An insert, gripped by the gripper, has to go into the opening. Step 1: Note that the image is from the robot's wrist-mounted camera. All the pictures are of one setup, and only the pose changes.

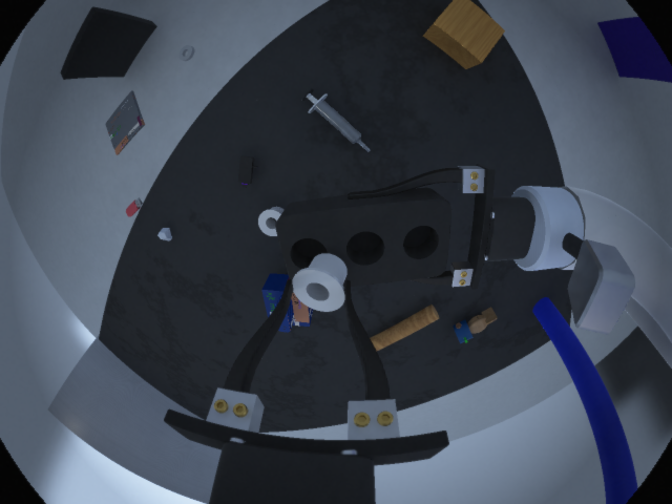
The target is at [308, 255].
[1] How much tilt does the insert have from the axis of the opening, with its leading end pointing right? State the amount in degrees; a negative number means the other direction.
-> 14

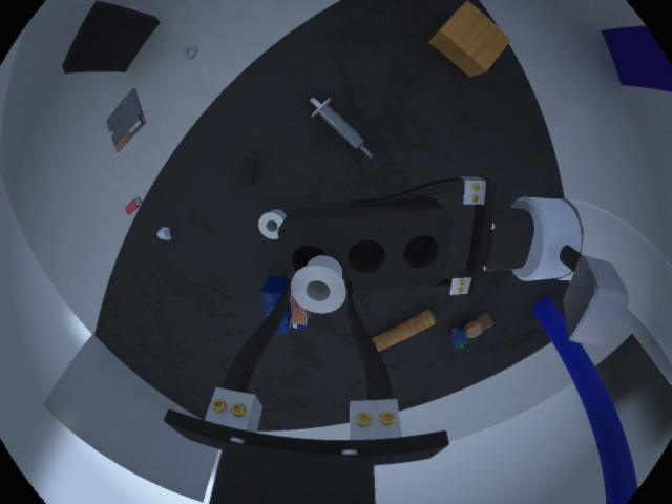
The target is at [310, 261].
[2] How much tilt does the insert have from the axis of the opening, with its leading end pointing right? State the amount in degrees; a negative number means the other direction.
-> 6

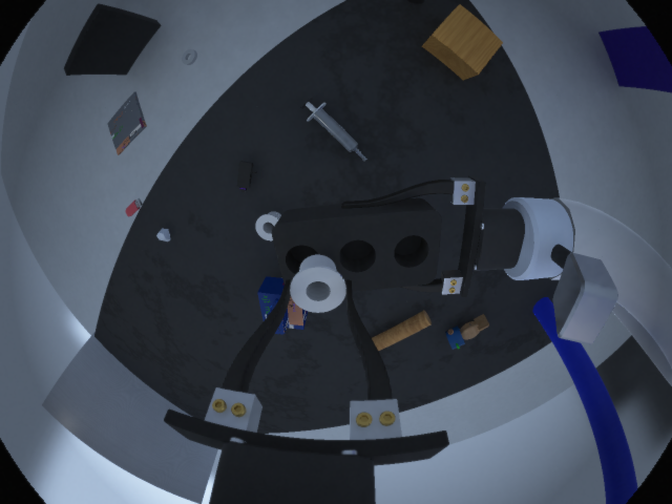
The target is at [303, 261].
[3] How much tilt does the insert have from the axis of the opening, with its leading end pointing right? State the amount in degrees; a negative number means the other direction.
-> -5

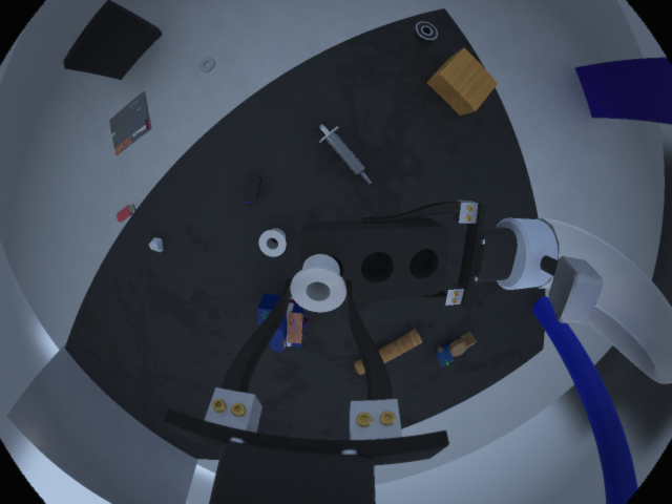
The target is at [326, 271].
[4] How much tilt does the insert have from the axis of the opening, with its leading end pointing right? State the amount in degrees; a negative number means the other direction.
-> 6

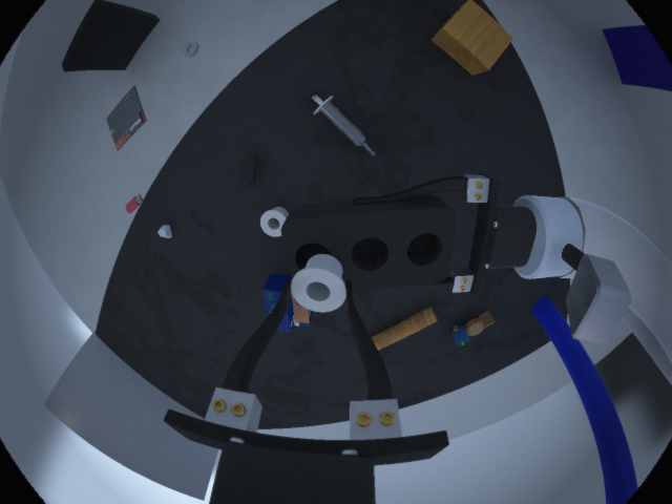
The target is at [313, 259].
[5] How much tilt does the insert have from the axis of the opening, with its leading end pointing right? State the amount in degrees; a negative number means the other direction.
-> 5

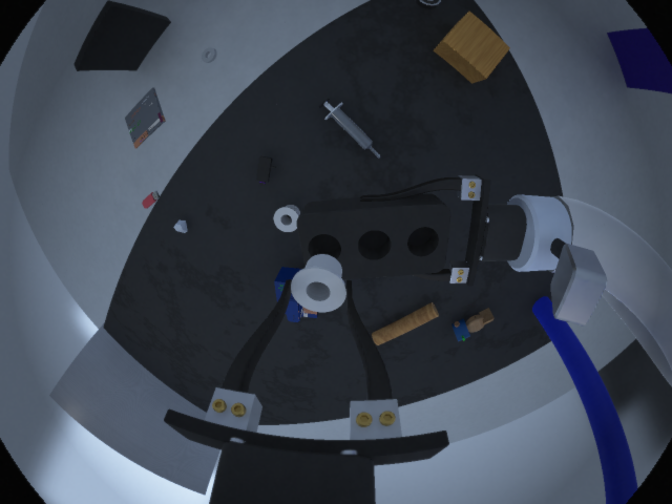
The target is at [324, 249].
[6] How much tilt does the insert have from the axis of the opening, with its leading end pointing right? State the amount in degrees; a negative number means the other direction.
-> 3

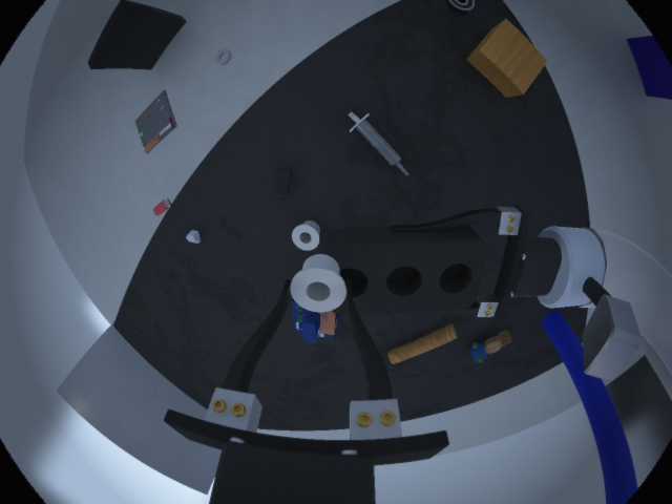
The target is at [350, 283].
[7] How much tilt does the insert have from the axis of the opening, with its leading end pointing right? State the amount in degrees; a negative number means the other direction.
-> -6

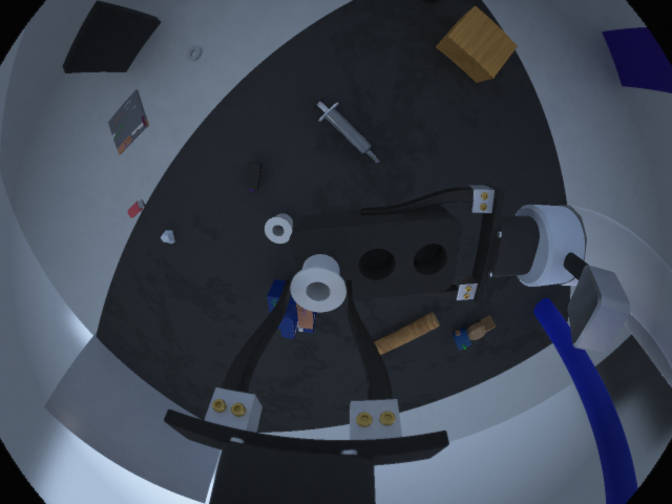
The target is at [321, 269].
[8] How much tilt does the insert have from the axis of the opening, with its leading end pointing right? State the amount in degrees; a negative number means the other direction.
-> 0
